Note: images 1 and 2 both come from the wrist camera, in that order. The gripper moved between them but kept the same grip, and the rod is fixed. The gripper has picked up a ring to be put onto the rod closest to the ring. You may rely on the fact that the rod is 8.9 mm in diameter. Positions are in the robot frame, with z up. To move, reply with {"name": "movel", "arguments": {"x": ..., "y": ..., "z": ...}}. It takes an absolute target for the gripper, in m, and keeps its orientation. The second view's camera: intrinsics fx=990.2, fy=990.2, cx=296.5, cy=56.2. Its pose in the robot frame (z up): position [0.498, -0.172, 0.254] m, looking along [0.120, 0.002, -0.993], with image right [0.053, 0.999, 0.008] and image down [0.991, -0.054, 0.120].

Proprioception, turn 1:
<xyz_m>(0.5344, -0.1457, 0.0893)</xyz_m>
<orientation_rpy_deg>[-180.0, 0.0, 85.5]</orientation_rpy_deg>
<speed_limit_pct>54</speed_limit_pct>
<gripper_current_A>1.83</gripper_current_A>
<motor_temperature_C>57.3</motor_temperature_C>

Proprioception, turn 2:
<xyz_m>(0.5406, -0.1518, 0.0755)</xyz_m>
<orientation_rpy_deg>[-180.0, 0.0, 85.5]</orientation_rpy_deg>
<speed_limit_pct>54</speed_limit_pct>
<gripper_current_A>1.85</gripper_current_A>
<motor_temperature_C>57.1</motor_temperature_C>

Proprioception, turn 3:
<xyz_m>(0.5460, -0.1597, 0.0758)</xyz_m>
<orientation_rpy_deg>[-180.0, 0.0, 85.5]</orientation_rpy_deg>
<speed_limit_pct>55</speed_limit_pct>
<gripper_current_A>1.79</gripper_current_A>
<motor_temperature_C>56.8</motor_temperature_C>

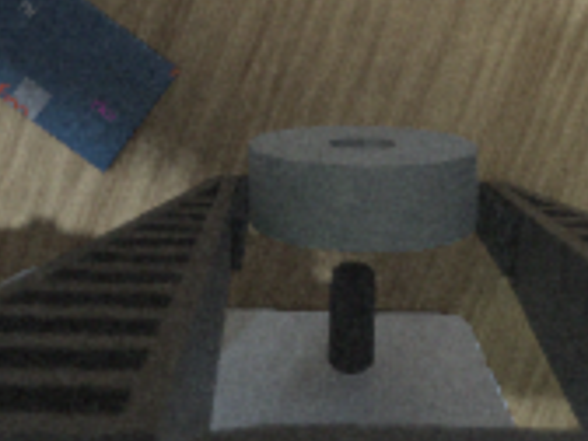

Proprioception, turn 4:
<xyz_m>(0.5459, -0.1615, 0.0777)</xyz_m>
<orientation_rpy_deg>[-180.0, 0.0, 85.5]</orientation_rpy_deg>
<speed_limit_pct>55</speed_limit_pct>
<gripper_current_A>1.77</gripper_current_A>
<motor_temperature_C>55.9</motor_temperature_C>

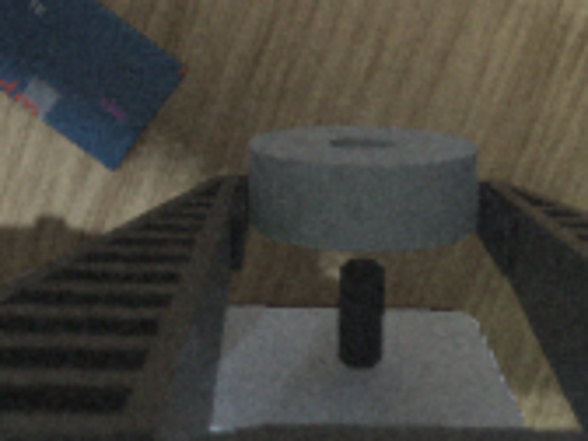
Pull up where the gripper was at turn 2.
(0.5406, -0.1518, 0.0755)
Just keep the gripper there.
{"name": "movel", "arguments": {"x": 0.5459, "y": -0.1615, "z": 0.0777}}
